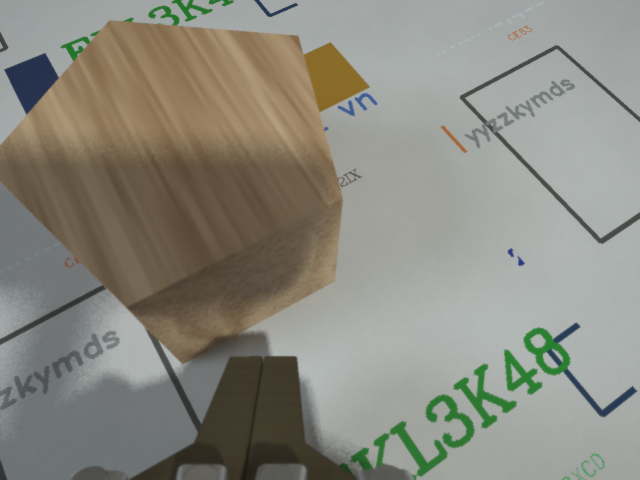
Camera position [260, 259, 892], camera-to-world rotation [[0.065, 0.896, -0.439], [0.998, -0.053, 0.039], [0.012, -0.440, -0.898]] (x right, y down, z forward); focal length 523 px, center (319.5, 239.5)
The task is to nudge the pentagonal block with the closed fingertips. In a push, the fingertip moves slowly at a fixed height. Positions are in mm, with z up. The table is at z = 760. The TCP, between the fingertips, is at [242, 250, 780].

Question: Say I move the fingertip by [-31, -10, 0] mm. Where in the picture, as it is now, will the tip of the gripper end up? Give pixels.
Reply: [221, 268]

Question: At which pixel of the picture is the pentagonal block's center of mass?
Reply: [195, 189]

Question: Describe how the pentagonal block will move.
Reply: It slides along with almost no turn.

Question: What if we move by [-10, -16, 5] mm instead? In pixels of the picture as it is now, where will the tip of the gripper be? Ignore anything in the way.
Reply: [186, 355]

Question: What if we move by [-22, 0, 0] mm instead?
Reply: [263, 303]

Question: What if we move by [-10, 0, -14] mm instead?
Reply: [267, 373]
